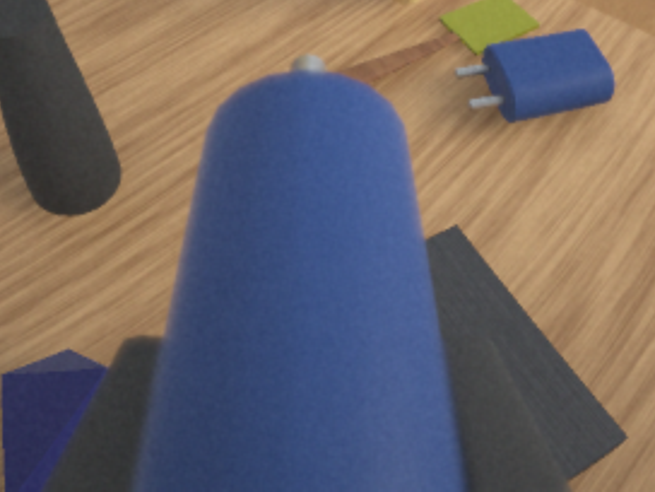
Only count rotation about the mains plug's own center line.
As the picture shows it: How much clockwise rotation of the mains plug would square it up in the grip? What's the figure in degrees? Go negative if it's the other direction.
2

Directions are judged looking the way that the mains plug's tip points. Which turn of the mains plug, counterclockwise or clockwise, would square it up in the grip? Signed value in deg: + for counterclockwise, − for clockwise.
-2
